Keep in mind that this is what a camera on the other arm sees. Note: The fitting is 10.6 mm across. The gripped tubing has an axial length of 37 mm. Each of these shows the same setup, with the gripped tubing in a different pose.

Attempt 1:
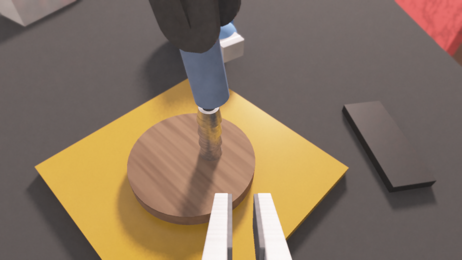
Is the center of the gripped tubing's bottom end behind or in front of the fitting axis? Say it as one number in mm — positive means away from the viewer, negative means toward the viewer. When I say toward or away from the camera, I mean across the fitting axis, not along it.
-1.2
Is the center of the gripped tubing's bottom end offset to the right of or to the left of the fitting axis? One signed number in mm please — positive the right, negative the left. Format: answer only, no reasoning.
+1.5
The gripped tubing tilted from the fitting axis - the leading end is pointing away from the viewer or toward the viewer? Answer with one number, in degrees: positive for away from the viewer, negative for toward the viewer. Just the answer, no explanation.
-3
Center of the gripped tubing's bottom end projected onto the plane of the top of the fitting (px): [212, 108]
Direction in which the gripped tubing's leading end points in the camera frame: [0.14, 0.69, 0.71]

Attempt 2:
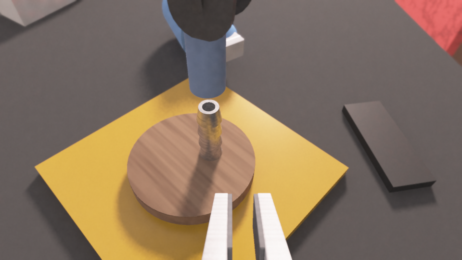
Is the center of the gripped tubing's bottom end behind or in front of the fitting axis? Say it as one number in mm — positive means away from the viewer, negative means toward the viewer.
0.0
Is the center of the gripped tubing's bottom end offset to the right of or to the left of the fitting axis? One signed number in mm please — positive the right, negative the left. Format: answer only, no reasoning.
0.0
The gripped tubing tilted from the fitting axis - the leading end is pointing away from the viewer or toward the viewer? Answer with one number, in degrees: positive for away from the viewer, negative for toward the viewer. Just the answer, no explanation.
0
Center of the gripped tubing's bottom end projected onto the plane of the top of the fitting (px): [208, 106]
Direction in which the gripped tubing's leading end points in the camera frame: [-0.02, 0.67, 0.74]

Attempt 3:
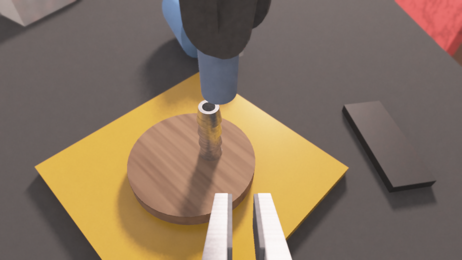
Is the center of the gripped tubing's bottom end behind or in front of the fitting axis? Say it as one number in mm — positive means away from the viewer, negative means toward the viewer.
-0.6
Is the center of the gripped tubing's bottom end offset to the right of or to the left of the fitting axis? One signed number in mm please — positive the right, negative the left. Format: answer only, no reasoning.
+4.2
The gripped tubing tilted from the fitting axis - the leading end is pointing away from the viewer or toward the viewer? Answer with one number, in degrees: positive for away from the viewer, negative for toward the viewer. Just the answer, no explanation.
+9
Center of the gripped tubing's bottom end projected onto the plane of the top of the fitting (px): [219, 107]
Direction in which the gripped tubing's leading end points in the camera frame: [-0.02, 0.54, 0.84]

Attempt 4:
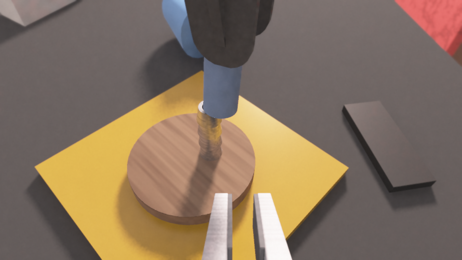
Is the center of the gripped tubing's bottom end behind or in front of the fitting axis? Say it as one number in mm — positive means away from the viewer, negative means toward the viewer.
-1.9
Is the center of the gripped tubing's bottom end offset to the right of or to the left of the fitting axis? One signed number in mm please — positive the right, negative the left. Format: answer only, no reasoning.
+4.5
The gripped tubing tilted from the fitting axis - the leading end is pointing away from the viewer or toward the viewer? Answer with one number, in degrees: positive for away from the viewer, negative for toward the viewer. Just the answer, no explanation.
-6
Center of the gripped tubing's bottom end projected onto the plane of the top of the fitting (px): [220, 109]
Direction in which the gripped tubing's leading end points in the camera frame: [-0.07, 0.74, 0.67]

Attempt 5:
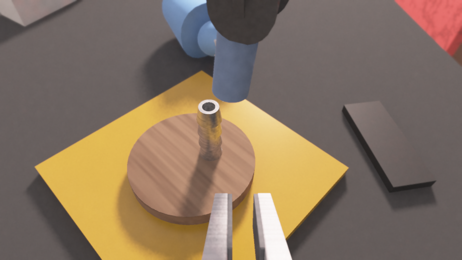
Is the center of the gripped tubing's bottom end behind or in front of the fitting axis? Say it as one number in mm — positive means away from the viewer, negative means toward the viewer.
-3.1
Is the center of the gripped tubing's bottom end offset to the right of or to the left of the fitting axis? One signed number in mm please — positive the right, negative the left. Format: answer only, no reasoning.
+8.3
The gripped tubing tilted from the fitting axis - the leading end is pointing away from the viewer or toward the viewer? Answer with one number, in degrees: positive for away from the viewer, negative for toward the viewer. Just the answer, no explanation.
-2
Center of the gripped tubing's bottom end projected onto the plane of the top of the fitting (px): [229, 112]
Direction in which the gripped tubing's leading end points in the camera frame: [-0.11, 0.69, 0.71]

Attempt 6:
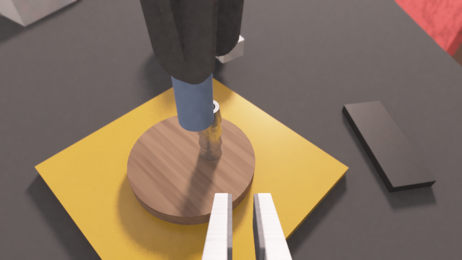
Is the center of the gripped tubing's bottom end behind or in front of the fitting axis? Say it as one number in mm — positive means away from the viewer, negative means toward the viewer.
-6.4
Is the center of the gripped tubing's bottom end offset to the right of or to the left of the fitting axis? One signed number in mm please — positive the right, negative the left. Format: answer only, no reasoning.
-5.2
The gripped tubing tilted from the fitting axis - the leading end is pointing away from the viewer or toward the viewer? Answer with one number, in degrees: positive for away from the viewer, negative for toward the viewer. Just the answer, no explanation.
0
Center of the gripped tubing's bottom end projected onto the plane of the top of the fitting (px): [196, 119]
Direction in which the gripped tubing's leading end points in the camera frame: [-0.02, 0.67, 0.74]

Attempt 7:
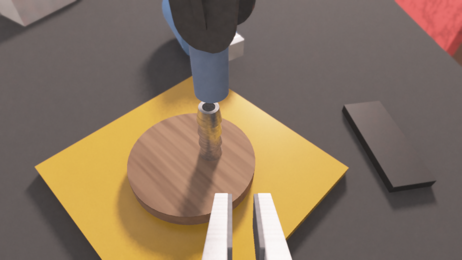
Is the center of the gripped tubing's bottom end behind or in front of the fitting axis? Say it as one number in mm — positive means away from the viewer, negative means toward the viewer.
+2.8
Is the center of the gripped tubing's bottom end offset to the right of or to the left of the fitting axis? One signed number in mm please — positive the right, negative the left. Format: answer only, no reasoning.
+1.4
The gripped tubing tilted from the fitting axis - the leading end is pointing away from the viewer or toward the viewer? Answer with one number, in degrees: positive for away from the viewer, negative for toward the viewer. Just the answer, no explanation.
+2
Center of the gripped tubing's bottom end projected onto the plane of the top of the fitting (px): [212, 101]
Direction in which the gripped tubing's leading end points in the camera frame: [0.00, 0.63, 0.77]

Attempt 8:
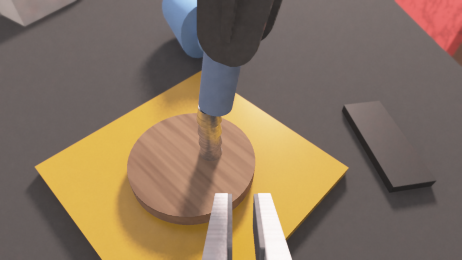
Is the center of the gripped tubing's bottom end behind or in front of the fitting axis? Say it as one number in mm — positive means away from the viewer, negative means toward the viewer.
-0.5
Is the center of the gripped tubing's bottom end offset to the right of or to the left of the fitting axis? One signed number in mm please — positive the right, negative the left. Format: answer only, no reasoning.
+2.7
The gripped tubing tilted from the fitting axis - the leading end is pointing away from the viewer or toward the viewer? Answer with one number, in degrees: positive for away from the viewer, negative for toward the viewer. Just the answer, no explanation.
-1
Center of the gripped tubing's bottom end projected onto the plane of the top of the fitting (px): [215, 107]
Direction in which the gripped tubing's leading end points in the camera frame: [-0.15, 0.68, 0.72]
